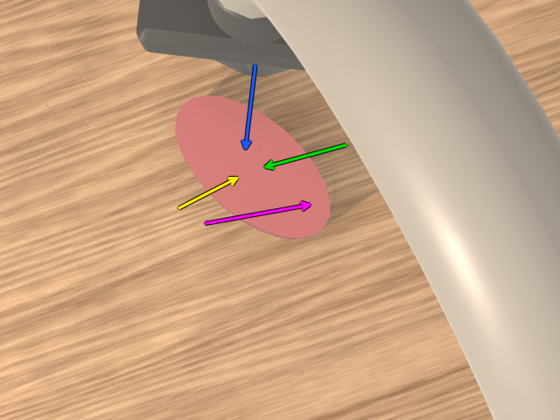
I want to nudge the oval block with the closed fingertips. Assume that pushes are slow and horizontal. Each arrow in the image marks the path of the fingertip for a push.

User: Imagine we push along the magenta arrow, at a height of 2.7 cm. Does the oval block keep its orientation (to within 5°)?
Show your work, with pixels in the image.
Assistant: The push goes from [205, 223] to [309, 204].
In the image, it goes mostly right.
The center of mass is at [252, 169].
The push's line passes below the center of mass.
Pushing right, below the center of mass, turns it counterclockwise.
Answer: No
